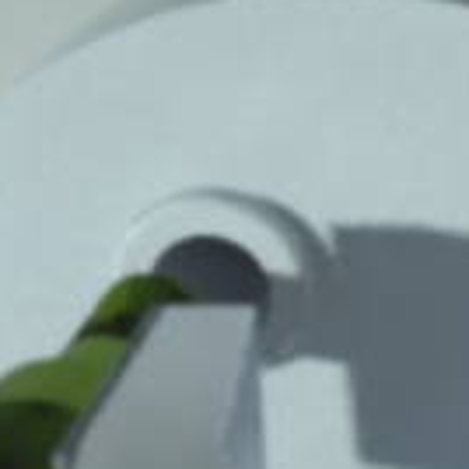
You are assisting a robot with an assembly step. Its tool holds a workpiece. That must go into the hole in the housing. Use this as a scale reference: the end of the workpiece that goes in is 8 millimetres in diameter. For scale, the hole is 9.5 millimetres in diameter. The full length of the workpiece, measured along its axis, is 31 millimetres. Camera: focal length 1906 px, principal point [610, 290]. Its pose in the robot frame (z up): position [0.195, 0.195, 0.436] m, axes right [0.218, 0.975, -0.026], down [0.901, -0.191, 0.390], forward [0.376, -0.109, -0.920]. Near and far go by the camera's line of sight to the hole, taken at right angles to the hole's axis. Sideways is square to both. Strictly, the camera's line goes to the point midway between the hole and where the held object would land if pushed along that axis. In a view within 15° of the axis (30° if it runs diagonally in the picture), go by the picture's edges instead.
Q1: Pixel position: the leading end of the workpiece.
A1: [151, 319]
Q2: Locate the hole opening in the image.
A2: [210, 292]
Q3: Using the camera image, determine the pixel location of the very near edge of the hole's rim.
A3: [238, 243]
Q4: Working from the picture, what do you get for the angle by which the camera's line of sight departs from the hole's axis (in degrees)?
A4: 26 degrees
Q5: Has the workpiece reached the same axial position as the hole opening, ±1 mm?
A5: No
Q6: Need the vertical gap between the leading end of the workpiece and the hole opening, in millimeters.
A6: 3.8 mm
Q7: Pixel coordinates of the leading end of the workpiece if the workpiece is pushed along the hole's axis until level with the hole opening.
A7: [164, 299]
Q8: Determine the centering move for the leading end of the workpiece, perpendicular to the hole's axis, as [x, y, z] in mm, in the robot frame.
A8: [0.1, 3.7, 0.0]
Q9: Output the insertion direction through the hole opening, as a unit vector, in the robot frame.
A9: [0.00, 0.00, -1.00]
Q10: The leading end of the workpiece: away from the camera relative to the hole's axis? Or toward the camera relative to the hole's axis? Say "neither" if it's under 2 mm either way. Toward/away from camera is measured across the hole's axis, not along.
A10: Away
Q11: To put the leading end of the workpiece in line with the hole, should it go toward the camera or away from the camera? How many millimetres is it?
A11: Toward, 2.5 mm
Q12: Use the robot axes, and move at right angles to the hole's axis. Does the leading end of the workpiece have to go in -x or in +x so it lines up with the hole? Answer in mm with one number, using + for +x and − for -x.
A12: 0.1
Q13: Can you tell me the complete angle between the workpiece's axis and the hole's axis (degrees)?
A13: 4 degrees
